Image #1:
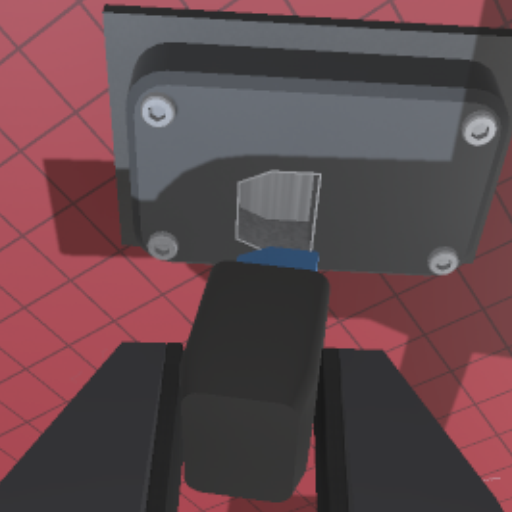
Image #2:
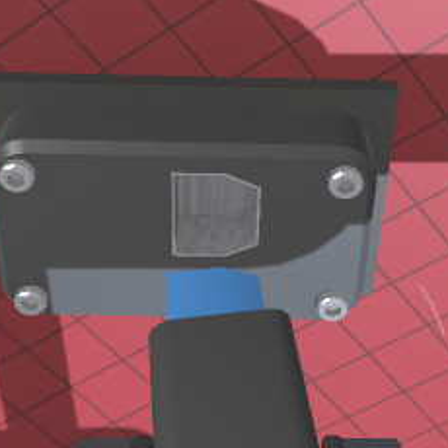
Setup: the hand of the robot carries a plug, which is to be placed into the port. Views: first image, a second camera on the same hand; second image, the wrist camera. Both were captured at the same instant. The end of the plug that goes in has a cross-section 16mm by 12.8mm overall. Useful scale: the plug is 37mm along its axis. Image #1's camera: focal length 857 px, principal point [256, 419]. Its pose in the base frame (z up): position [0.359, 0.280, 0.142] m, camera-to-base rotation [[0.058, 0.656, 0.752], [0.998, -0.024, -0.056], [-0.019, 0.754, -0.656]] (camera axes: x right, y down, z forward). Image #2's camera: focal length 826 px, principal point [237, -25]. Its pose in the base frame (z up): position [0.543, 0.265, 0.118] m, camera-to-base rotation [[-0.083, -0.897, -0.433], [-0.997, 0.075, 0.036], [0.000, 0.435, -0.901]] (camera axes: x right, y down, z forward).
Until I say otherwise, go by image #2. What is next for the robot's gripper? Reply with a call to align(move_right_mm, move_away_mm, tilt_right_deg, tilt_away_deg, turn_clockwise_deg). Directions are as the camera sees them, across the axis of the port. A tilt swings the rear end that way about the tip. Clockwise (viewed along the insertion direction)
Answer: align(0.1, 0.9, -8, -4, 2)
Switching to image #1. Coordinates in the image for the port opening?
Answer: [276, 213]
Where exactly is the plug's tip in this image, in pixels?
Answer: [276, 288]
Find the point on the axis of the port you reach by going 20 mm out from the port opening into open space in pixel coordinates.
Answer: [276, 286]
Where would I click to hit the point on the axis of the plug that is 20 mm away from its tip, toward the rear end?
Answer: [257, 367]
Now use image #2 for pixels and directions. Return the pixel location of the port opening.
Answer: [215, 216]
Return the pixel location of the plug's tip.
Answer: [212, 305]
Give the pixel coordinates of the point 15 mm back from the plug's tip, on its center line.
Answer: [225, 405]
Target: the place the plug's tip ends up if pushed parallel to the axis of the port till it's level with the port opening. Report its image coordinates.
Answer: [215, 211]
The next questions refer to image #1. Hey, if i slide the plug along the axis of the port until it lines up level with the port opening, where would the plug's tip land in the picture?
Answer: [276, 217]
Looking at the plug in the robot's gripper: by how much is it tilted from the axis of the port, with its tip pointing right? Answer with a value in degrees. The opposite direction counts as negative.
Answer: 8
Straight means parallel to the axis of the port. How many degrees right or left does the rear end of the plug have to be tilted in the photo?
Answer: 8° right.
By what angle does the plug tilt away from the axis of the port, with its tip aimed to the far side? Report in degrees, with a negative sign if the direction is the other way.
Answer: 5
